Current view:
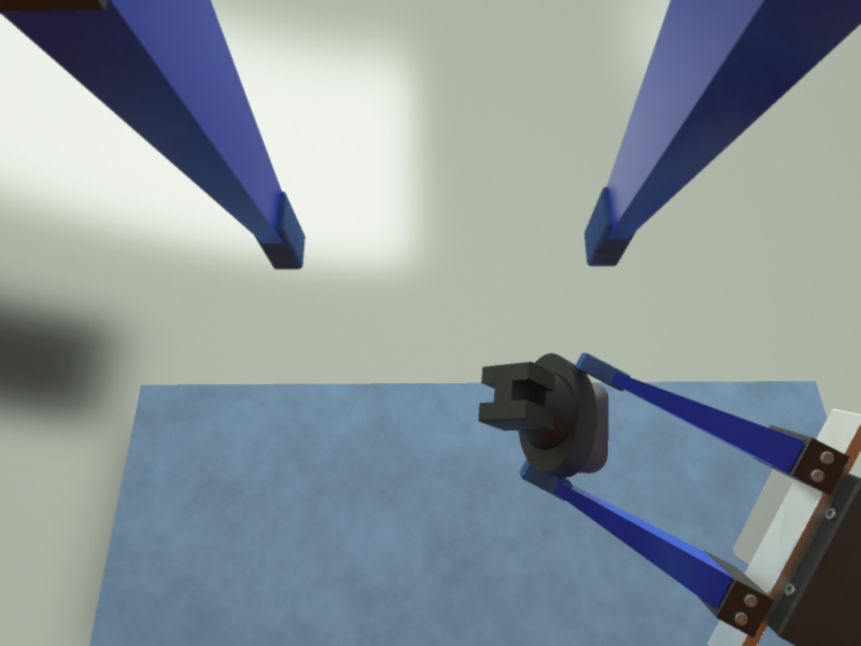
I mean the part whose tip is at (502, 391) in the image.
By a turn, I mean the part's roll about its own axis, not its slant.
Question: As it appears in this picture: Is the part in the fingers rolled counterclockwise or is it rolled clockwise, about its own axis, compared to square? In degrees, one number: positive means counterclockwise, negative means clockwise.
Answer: 29
